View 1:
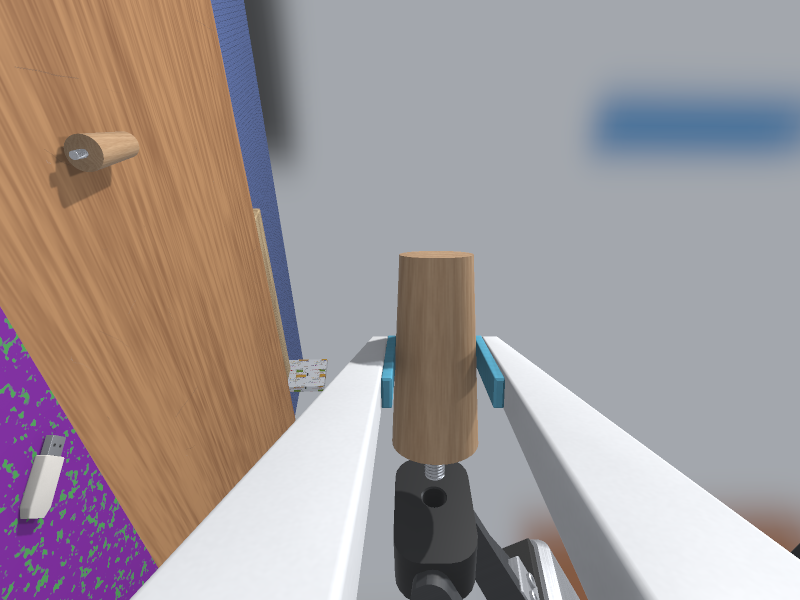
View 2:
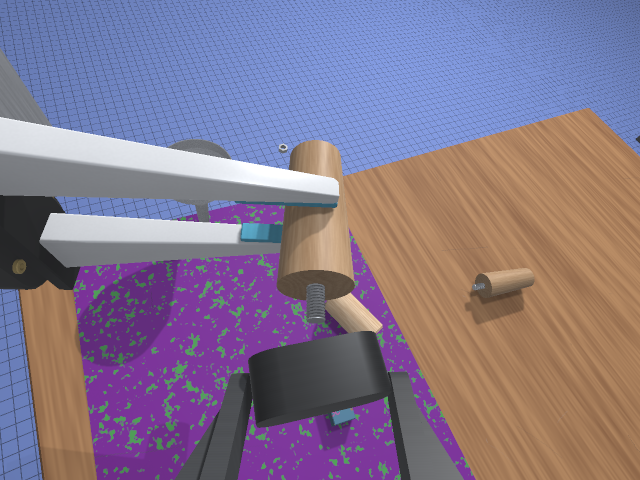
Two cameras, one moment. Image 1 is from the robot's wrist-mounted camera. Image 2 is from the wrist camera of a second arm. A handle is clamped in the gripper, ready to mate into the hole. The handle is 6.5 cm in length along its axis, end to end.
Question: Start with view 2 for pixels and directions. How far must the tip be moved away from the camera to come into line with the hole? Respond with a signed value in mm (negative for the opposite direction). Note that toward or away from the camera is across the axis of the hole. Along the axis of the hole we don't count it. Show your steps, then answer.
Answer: View 2: tip at (315, 320), hole at (320, 349)
View 1: tip at (434, 474), hole at (434, 496)
Let g be the gap along the axis, d the offset away from view 2's camera, and s the offset to the right in view 2
s ≈ 0.4 mm
In view 2 it looks 8.3 mm out along the axis: 0.97 g - 0.23 d = 8.3
In view 1 it looks 0.1 mm across the axis (right is positive): -1.0 d + 0.09 s = 0.1
Solving: g = 8.5 mm, d = -0.1 mm
Answer: 0.1
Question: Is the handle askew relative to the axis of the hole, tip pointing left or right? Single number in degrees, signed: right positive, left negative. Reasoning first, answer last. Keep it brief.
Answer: Tip at (315, 320)
50 mm back along its center line: (315, 188)
If it were straight, that would be at (286, 190)
The difference has a component of 28.6 px right
At about 2.72 px/mm, that's 28.6 / 2.72 = 10.5 mm
Its tail end leans asin(10.5 / 50) = 12° that way, so its tip points left
Answer: -12
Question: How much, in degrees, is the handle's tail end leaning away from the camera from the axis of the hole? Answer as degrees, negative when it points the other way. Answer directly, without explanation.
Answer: 1
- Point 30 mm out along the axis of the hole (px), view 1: (434, 416)
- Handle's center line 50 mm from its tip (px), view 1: (435, 308)
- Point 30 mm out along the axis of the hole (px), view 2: (300, 258)
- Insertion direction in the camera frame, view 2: [0.22, 0.84, -0.49]
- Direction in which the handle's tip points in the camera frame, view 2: [0.01, 0.86, -0.51]
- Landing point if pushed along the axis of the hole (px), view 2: (322, 348)
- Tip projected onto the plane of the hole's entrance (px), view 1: (434, 495)
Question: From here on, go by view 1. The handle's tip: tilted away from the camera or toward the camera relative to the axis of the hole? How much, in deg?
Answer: Toward, 12 degrees
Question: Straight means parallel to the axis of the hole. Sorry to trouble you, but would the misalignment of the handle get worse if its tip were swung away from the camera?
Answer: No
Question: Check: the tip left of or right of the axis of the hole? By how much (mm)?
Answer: Right, 0.1 mm
